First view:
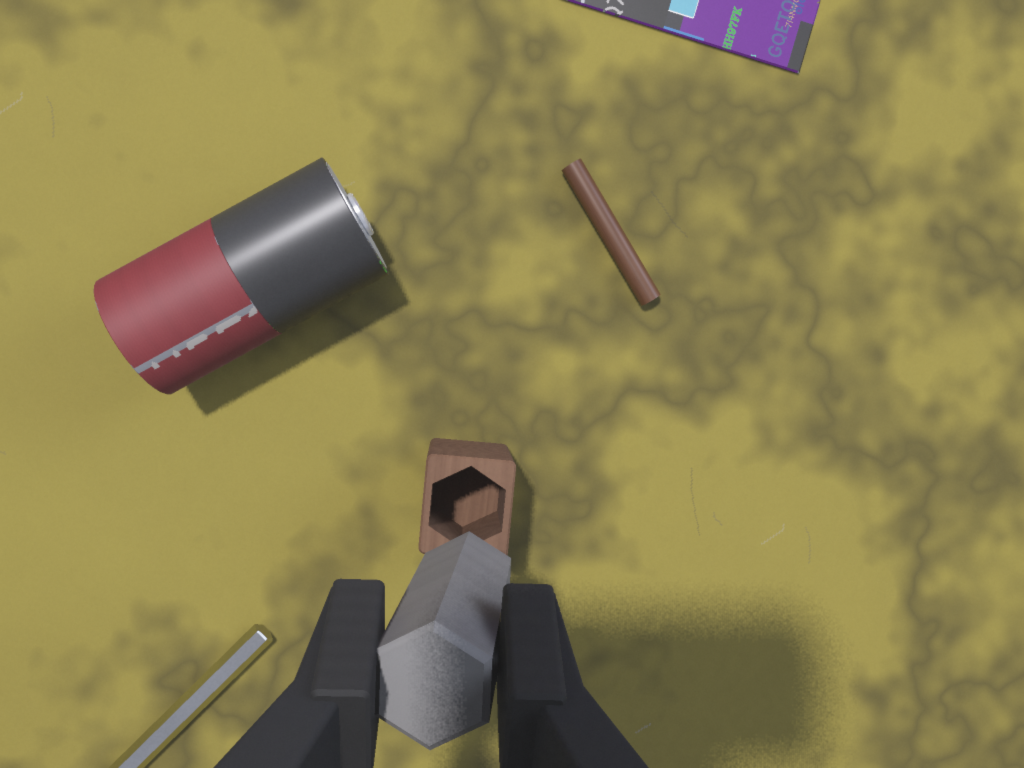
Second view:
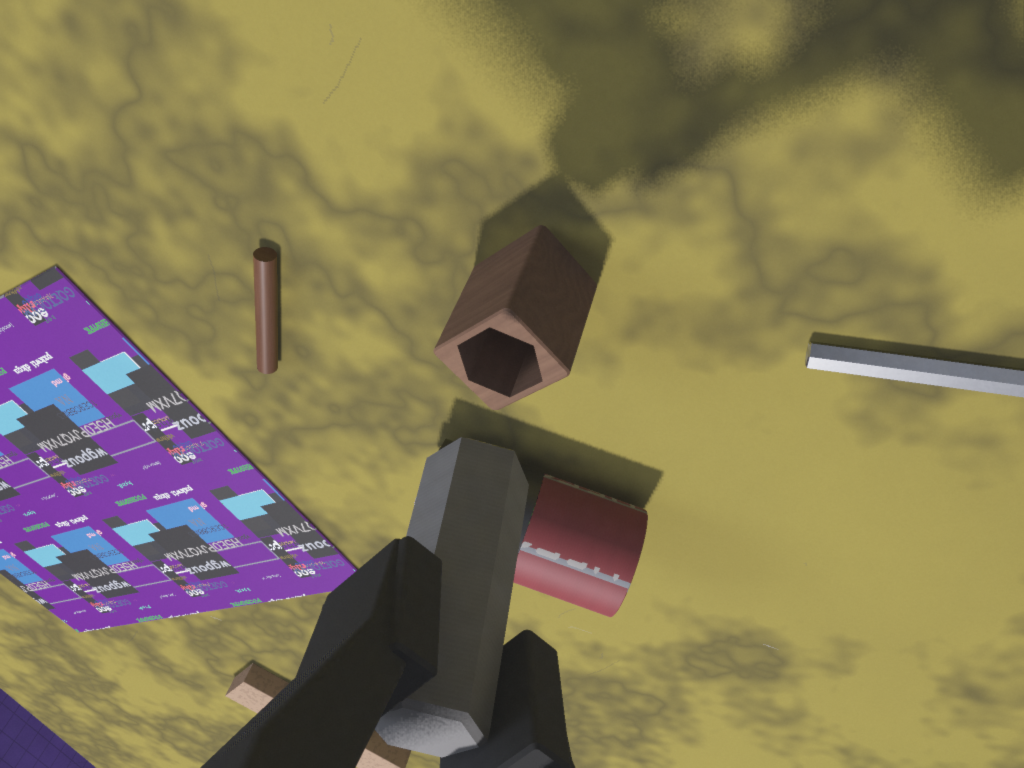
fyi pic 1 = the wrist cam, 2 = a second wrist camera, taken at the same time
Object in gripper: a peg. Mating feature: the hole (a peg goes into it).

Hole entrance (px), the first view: (467, 507)
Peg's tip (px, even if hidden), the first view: (467, 577)

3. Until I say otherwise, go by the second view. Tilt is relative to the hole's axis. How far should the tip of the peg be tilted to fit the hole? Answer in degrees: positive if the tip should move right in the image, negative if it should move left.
+7°

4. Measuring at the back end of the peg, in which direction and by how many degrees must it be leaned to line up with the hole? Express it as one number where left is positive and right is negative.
+7°
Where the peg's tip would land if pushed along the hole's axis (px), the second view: (523, 349)
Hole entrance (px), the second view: (500, 363)

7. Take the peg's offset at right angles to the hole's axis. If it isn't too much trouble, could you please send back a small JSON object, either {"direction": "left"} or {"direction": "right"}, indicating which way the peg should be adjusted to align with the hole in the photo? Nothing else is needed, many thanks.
{"direction": "left"}

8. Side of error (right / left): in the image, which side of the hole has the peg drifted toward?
Right
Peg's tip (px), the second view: (478, 466)
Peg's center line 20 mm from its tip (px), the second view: (454, 582)
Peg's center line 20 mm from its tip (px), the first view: (452, 623)

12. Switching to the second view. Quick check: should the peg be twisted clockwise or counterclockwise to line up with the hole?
clockwise

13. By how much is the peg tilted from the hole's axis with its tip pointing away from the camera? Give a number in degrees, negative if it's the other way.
-1

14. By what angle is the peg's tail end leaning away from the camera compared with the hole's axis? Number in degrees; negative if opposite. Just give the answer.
1
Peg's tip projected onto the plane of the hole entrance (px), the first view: (465, 538)
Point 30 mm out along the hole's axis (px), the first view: (469, 545)
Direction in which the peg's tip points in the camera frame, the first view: [0.06, -0.11, 0.99]

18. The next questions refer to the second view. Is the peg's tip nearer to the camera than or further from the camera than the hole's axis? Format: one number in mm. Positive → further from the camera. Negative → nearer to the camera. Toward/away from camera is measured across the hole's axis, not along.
-5.1

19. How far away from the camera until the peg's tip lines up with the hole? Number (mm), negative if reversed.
5.1

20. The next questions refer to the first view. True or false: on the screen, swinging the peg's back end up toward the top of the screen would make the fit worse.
False

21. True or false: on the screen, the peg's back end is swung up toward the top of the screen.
False
